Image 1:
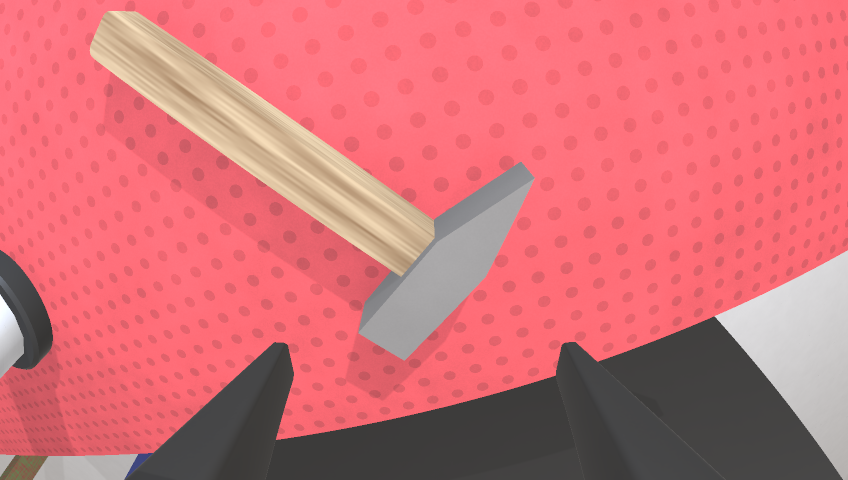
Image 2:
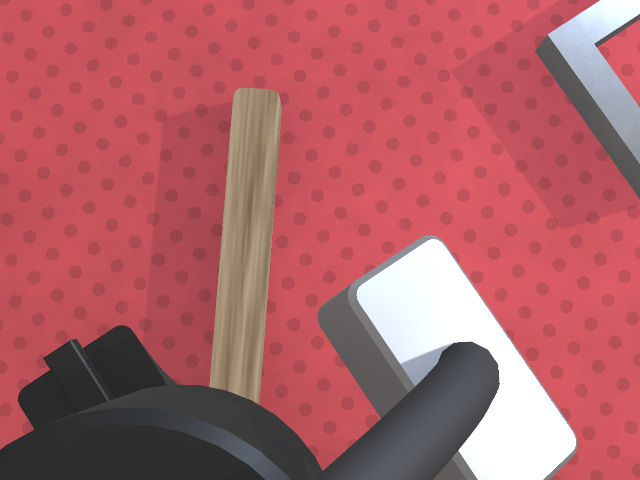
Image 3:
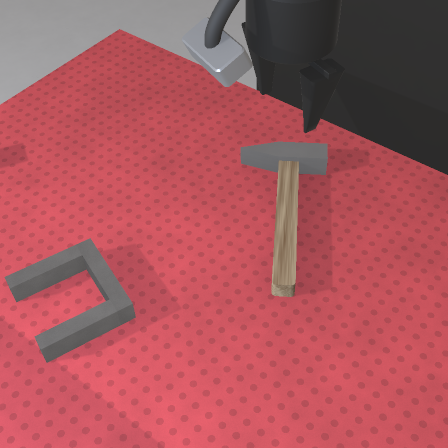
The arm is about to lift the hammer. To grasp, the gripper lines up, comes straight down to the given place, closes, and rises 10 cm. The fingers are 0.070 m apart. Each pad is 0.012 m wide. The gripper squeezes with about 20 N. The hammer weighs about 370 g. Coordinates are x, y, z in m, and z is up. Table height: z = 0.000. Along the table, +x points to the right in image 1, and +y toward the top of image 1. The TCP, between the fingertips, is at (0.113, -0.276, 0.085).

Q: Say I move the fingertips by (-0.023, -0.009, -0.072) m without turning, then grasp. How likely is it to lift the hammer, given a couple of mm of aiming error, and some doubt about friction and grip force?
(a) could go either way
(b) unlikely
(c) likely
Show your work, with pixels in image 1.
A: Open fingertips: (286, 263) and (454, 264)
Their height above the table: 0.013 m
Way in: a finger hits the hammer at (460, 287).
Answer: b

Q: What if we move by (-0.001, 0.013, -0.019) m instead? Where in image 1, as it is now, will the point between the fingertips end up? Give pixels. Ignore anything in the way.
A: (422, 281)

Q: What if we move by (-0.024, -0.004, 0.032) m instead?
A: (308, 469)
